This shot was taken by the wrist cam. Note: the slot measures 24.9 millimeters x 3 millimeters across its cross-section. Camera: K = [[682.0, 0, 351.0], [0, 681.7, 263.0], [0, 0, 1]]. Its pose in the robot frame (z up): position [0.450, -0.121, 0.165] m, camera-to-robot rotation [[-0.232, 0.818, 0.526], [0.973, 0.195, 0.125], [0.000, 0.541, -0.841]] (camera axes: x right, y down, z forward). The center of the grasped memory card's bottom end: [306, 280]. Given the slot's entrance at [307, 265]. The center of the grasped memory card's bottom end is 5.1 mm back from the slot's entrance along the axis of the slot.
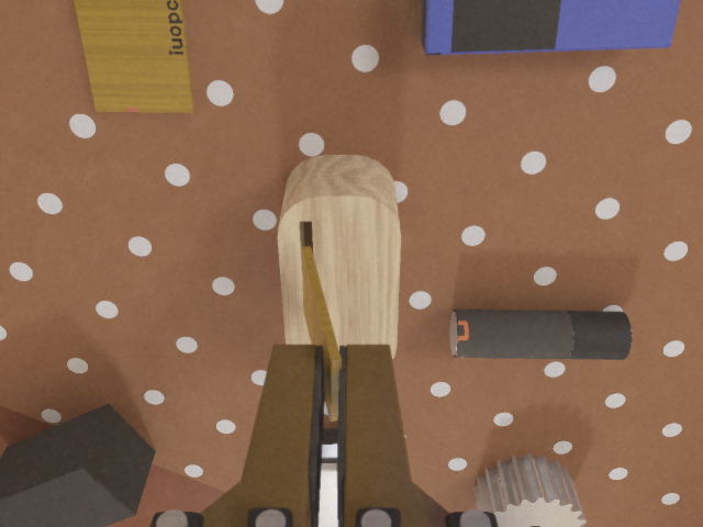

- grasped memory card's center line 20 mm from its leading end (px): [323, 347]
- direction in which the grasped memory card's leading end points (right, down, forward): [-0.23, -0.73, 0.65]
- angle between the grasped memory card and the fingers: 21 degrees
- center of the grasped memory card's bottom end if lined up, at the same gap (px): [306, 276]
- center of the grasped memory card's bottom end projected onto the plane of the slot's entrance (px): [307, 268]
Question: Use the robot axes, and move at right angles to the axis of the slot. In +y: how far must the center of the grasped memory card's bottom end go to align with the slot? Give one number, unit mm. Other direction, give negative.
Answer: -0.2
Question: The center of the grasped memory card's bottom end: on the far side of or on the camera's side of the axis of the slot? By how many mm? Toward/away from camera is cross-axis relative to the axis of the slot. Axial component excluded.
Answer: 1.0 mm to the far side
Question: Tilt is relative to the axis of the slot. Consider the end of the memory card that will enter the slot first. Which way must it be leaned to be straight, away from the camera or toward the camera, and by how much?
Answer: Away from the camera, 14°
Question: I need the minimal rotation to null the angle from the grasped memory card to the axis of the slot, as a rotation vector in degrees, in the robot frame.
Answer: [17, -12, 0]
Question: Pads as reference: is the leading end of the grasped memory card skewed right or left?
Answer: left
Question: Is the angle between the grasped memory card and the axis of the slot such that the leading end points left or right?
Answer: left
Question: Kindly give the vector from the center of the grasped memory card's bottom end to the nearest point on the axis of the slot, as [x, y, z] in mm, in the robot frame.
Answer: [-1.0, -0.2, 0.0]
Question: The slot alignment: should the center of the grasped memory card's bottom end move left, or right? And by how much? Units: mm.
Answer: 0.1 mm left
